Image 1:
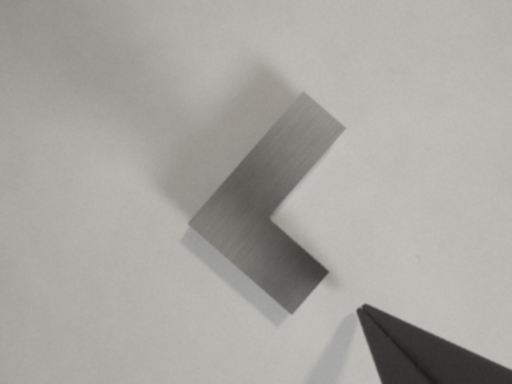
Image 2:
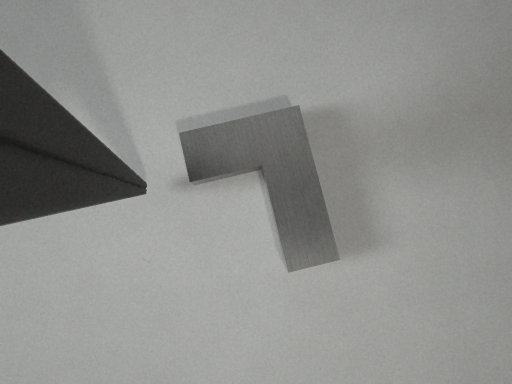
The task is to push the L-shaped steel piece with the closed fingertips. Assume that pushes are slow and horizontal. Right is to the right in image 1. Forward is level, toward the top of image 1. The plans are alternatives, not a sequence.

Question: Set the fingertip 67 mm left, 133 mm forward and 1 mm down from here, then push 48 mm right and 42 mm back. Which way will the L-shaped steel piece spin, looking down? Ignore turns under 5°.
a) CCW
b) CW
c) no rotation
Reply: b

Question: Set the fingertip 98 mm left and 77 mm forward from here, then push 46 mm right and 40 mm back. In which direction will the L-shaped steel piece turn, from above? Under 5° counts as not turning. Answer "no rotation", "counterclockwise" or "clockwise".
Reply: counterclockwise

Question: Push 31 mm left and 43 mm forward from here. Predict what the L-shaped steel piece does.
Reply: It slides along with almost no turn.

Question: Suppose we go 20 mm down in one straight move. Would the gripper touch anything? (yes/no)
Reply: yes

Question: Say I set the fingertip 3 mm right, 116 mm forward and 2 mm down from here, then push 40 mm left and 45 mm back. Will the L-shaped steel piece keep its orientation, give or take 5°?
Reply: Yes.

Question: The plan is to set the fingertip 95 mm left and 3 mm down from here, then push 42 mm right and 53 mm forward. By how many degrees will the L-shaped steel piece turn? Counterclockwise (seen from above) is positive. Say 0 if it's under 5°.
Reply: 0
